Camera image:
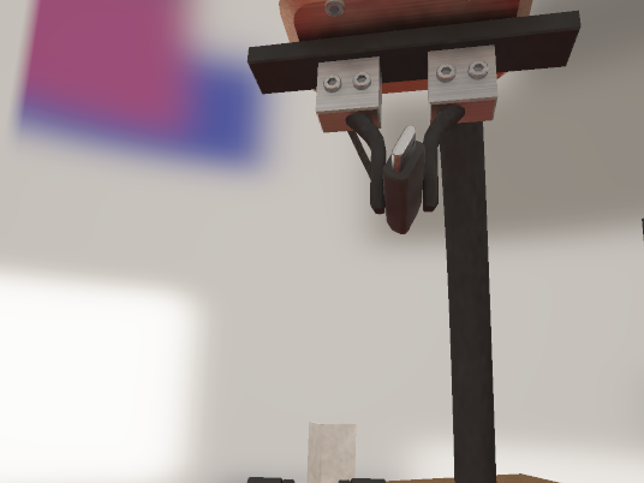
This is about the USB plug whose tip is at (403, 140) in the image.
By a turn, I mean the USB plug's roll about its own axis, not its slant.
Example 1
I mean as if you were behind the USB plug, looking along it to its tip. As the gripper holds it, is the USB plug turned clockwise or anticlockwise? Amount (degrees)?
27° anticlockwise
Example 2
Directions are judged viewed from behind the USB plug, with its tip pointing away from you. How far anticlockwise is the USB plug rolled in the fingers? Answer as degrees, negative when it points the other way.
+27
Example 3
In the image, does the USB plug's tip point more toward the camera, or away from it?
toward
